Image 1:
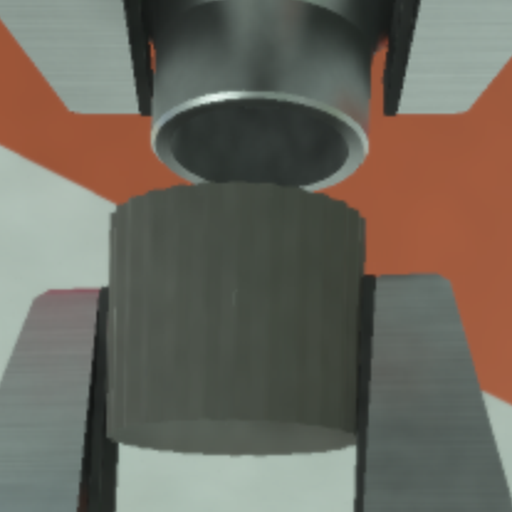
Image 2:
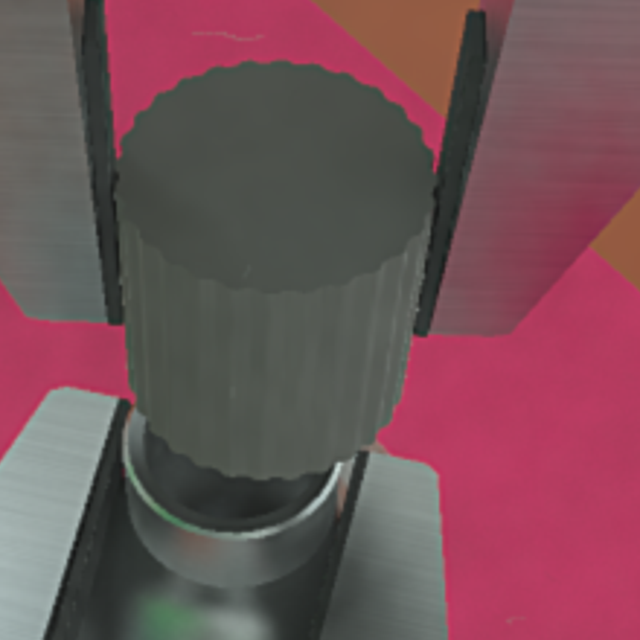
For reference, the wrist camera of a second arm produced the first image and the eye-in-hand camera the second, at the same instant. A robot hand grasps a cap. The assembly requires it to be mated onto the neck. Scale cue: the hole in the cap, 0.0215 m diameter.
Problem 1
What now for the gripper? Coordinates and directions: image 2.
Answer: Swing the cap's tail end 5.7° nearer to the camera, pivoting on its leading end. Shift the cap 2.7 mm to the left and 3.7 mm nearer to the camera. Then push it straight on.
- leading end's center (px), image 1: (237, 226)
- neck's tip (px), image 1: (259, 151)
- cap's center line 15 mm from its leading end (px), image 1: (235, 380)
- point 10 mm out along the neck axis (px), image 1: (254, 254)
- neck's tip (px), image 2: (233, 439)
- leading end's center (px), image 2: (265, 368)
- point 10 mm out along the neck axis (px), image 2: (235, 370)
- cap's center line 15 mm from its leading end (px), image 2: (273, 233)
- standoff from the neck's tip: 5.6 mm
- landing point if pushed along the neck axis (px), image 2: (263, 407)
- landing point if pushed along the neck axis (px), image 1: (240, 170)

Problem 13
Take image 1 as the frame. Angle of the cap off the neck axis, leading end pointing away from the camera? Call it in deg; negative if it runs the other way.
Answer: -5.5

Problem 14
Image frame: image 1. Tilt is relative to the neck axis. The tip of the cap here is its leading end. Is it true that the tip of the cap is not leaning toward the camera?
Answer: No

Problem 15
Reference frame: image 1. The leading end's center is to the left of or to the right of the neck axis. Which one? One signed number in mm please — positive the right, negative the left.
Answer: -1.7

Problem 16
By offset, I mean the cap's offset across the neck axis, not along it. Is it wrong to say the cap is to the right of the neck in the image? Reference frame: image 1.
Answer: Yes
